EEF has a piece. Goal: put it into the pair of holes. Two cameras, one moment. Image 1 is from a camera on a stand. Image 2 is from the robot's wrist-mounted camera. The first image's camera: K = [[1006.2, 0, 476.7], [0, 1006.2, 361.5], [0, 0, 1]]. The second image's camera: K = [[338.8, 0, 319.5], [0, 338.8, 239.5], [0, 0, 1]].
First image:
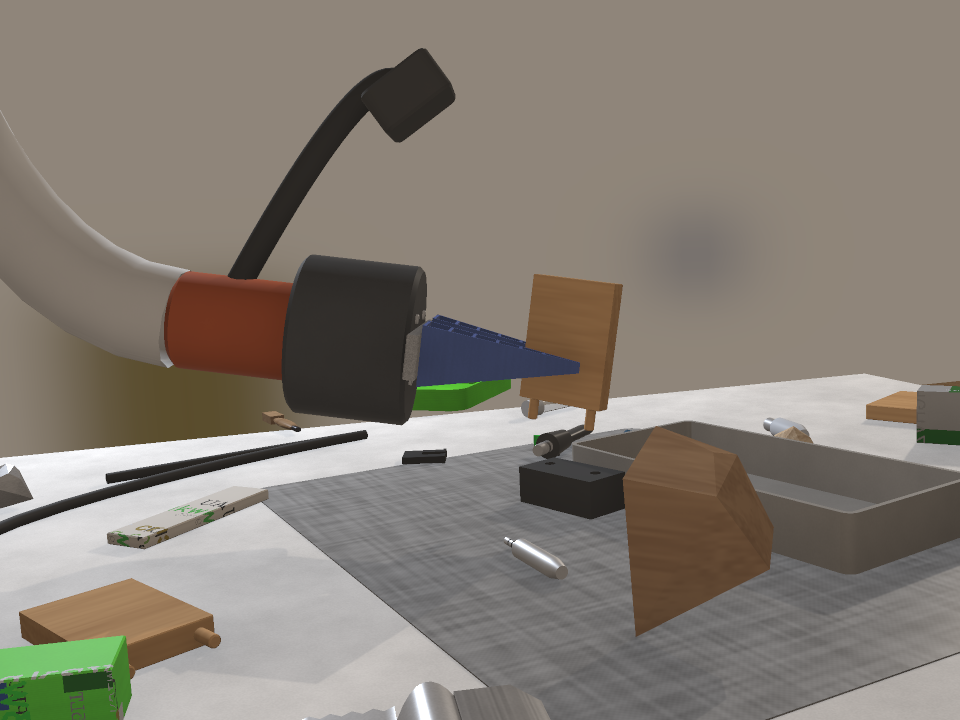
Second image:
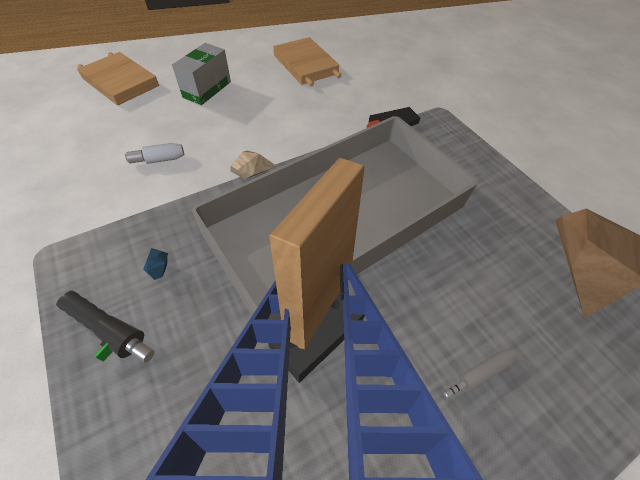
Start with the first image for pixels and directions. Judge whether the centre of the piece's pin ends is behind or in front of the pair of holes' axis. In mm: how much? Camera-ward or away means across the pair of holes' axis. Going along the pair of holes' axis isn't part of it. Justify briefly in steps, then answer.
The first image: tip at [560, 424], pair of holes at [572, 468]
The second image: tip at [319, 316], pair of holes at [314, 322]
Let g be the gap along the axis, d the offset away from the first image's camera, and s the offset to the right in the first image
s ≈ -5.6 mm
In the first image it looks 22.8 mm out along the axis: 0.97 g + 0.24 d = 22.8
In the second image it looks 2.4 mm across the axis (right is positive): -1.0 d - 0.02 s = 2.4
Solving: g = 24.1 mm, d = -2.3 mm
Answer: In front, 2.3 mm
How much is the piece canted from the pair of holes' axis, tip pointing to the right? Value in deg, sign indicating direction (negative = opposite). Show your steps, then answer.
Tip at [560, 424]
50 mm back along its center line: [571, 329]
If it were straight, that would be at [556, 329]
The difference has a component of 15.2 px to the right
At about 1.95 px/mm, that's 15.2 / 1.95 = 7.8 mm
Its rear end leans asin(7.8 / 50) = 9° that way, so its tip points to the left
Answer: -9
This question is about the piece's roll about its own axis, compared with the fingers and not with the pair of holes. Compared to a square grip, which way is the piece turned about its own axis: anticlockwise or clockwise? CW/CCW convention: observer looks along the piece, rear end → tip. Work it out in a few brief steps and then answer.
Across its tip, its midline runs from [528, 417] to [593, 431]
Square in the fingers, that would run from [523, 420] to [596, 428]
So it's rolled about 28° clockwise
Answer: Clockwise
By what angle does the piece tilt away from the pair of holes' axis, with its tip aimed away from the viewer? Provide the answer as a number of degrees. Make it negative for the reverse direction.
-2
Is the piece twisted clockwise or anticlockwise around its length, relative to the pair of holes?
Anticlockwise
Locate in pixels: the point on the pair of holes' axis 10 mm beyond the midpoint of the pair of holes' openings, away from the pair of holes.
[571, 449]
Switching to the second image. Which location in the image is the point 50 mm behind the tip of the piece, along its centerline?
[321, 248]
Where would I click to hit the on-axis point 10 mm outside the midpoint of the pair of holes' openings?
[314, 315]
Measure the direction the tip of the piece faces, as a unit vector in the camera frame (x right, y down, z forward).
[-0.01, 0.68, 0.73]
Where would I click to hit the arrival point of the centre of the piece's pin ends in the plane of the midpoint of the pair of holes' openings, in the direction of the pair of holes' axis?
[318, 332]
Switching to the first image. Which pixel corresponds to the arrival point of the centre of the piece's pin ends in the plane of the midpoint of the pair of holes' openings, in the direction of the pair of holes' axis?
[561, 469]
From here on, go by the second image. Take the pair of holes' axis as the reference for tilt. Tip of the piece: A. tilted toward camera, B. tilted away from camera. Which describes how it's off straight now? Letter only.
A
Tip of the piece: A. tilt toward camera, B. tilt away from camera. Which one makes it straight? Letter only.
B
